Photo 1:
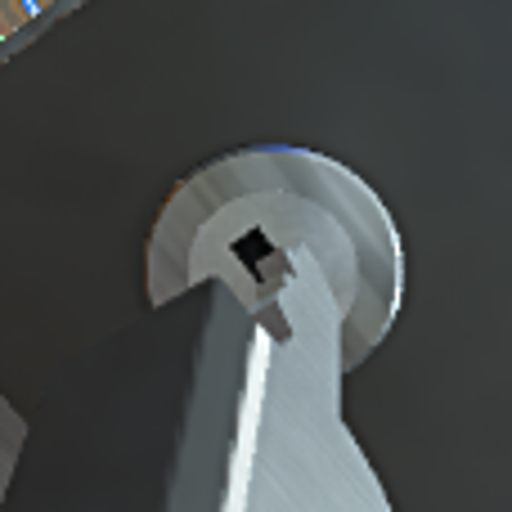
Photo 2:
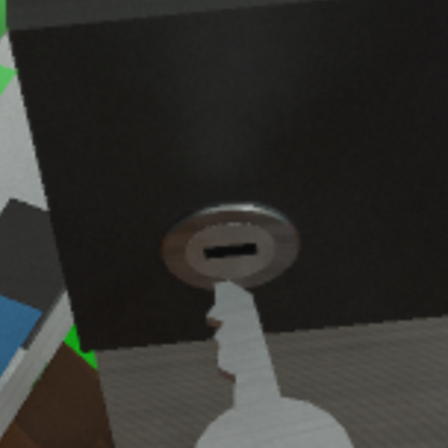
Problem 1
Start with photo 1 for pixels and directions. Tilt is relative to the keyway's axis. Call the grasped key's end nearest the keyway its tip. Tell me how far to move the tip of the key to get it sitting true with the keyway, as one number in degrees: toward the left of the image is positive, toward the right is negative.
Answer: -3°

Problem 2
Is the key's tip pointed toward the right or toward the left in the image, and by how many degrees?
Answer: Toward the left, 3°

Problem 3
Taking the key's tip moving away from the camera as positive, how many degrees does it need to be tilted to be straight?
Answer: 11°

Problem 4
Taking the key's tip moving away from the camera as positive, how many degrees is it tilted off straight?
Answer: -11°

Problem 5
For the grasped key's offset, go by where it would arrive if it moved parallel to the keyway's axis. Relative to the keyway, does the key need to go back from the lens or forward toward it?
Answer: Back from the lens, 3.8 mm.

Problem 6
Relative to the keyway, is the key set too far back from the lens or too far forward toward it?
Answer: Too far forward toward the lens, 3.8 mm.

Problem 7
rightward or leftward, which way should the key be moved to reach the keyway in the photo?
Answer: leftward
